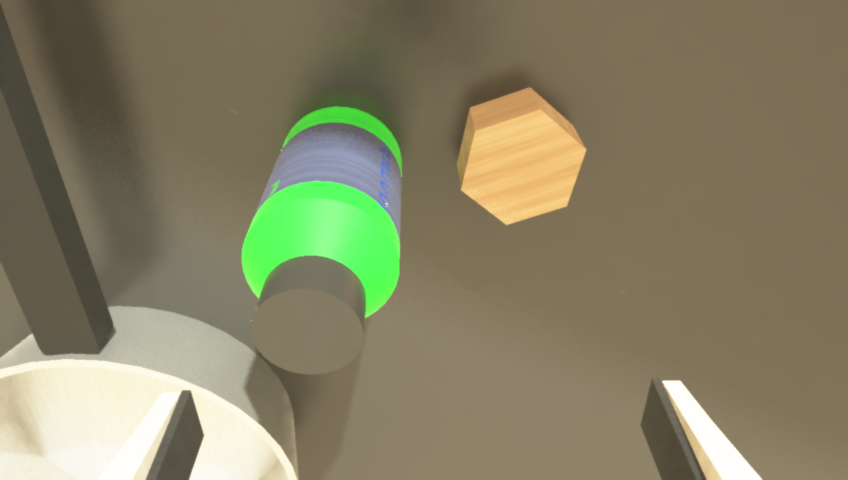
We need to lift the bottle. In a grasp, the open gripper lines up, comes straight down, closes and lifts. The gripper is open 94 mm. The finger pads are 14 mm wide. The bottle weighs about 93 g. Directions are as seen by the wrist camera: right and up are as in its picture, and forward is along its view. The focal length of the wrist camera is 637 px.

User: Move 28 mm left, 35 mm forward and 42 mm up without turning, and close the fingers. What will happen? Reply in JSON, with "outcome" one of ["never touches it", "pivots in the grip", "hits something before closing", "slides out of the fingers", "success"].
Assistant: {"outcome": "slides out of the fingers"}
